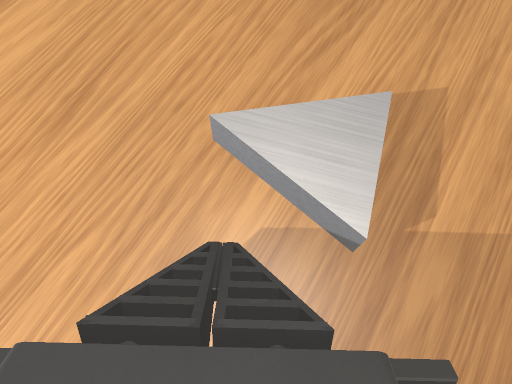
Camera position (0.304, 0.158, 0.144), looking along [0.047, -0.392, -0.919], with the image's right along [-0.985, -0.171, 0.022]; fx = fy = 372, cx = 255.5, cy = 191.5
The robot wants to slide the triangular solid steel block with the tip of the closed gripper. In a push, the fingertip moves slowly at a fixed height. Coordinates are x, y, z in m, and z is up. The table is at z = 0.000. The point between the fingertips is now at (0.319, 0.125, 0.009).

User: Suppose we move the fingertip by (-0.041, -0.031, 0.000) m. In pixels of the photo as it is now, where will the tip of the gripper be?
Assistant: (340, 190)

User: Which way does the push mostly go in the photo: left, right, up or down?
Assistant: right

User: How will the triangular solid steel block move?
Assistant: It slides, and turns counterclockwise by about 25° (seen from above).
